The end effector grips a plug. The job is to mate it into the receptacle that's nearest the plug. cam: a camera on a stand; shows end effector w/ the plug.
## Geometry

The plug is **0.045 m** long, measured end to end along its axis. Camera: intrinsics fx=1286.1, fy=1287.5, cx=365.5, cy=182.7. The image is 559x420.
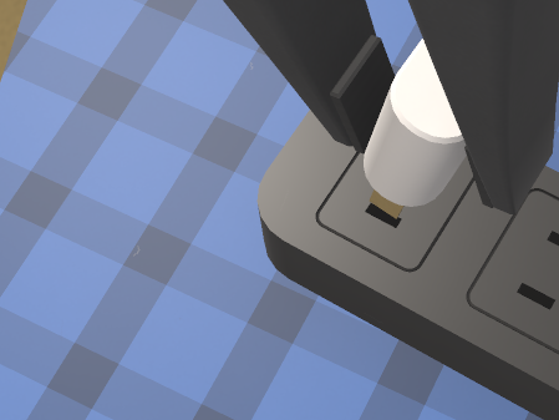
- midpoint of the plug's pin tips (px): (401, 182)
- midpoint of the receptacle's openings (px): (399, 190)
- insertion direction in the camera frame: [0.00, 0.46, 0.89]
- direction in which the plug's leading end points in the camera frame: [-0.15, 0.36, 0.92]
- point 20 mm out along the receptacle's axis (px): (401, 141)

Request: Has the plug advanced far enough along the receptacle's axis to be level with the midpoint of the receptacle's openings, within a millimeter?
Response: no
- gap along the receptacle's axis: 6 mm
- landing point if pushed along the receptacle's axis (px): (401, 196)

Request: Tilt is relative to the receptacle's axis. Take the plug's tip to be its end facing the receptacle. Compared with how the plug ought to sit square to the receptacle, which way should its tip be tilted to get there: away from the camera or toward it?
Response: Toward it

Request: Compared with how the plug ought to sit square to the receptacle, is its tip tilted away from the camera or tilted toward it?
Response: Away from the camera

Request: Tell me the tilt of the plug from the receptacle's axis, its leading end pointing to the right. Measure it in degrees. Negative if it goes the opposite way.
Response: -9

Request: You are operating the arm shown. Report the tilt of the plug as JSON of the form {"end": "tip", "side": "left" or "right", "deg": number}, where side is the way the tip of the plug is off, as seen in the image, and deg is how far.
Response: {"end": "tip", "side": "left", "deg": 9}

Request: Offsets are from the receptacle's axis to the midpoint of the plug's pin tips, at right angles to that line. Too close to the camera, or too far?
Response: Too close.

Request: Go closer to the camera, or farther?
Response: Farther.

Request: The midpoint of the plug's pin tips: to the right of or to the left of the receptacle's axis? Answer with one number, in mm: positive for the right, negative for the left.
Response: 0
